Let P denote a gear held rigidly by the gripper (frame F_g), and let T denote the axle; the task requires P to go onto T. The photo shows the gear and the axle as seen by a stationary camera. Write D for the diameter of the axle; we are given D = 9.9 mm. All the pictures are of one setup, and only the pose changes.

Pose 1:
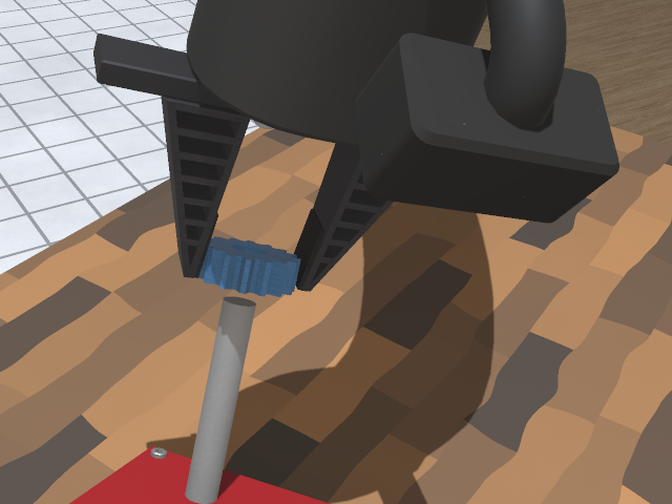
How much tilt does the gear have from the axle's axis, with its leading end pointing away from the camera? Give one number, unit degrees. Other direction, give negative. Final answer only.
0.0
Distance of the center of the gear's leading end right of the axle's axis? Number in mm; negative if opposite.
0.0
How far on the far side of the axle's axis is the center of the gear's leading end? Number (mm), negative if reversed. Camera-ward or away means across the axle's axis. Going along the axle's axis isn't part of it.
0.0
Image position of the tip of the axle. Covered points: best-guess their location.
[239, 301]

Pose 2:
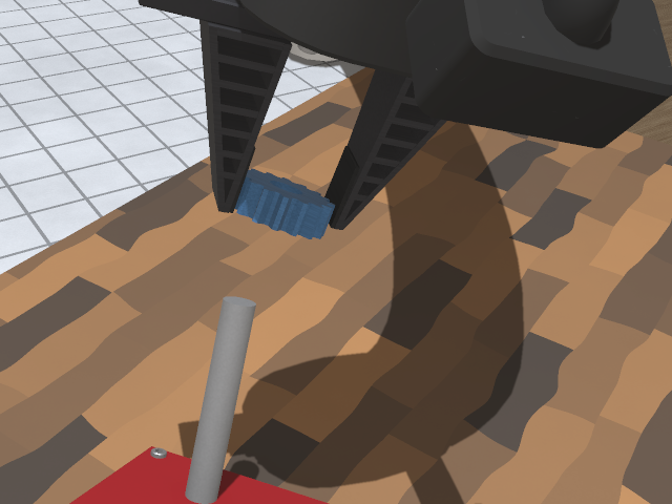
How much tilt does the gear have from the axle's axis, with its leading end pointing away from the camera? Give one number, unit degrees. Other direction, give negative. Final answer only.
4.1
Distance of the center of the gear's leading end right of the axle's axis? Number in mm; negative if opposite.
5.3
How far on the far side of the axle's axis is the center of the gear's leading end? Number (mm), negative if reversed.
1.0
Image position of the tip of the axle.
[239, 301]

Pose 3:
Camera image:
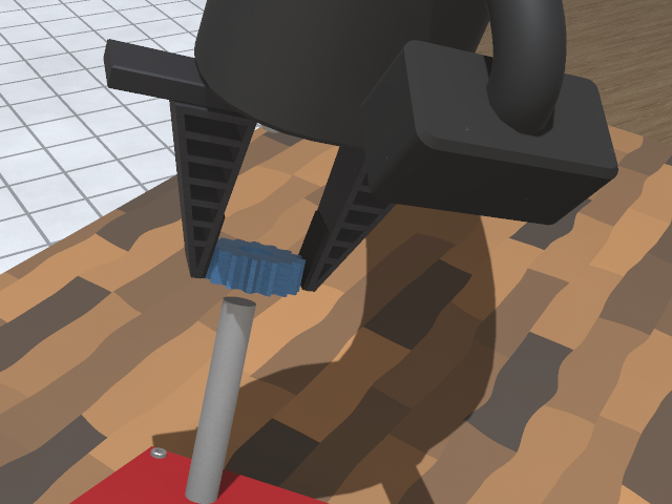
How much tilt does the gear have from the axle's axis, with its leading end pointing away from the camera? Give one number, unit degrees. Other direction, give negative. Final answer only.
0.0
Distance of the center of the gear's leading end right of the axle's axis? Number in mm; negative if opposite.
1.7
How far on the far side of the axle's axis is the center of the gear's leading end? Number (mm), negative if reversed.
4.4
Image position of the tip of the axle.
[239, 301]

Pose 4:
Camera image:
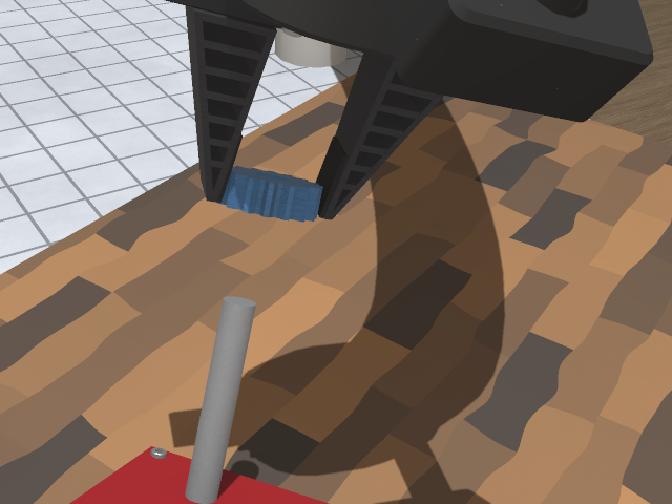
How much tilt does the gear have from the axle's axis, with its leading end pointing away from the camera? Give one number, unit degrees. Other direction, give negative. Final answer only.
0.8
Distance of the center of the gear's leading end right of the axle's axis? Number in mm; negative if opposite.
2.3
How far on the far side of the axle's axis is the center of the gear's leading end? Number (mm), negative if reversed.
3.1
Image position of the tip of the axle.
[239, 301]
